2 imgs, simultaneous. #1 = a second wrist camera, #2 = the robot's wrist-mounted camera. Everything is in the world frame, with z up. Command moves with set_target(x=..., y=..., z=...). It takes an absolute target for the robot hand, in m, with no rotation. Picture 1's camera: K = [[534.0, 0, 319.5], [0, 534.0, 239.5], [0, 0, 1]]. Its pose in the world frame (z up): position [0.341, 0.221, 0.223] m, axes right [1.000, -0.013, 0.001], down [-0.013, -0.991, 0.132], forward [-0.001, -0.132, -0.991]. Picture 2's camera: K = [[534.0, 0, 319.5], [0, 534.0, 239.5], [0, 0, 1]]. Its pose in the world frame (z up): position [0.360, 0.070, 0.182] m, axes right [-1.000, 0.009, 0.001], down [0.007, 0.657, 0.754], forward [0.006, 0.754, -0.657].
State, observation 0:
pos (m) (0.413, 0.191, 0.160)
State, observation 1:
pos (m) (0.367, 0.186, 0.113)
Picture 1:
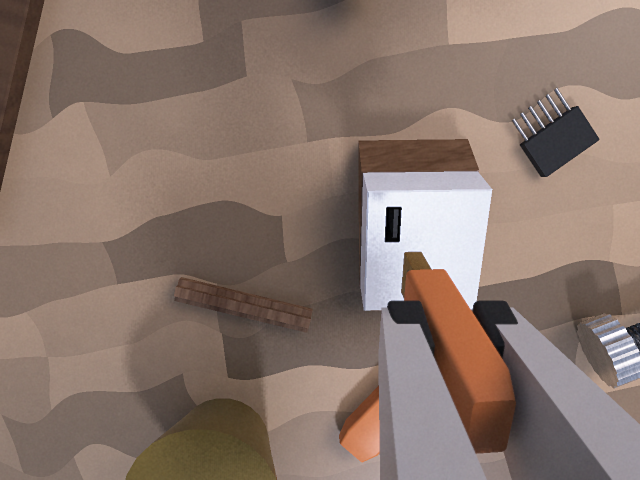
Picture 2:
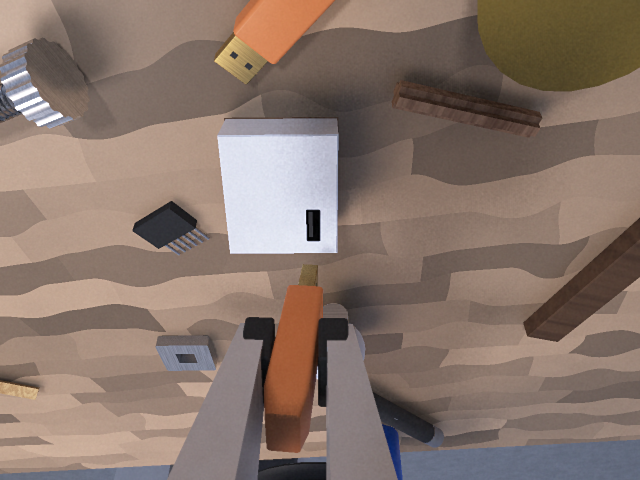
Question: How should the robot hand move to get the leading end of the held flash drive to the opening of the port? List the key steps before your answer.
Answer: Now at (0.367, 0.186, 0.113)
Move by (0.000, 0.009, -0.030)
x: 0.367 + 0.000 = 0.367
y: 0.186 + 0.009 = 0.195
z: 0.113 - 0.030 = 0.083
Answer: set_target(x=0.367, y=0.195, z=0.083)
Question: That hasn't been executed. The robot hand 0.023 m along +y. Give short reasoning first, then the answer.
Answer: Now at (0.367, 0.186, 0.113)
Move by (0.000, 0.023, 0.000)
x: 0.367 + 0.000 = 0.367
y: 0.186 + 0.023 = 0.209
z: 0.113 + 0.000 = 0.113
Answer: set_target(x=0.367, y=0.209, z=0.113)
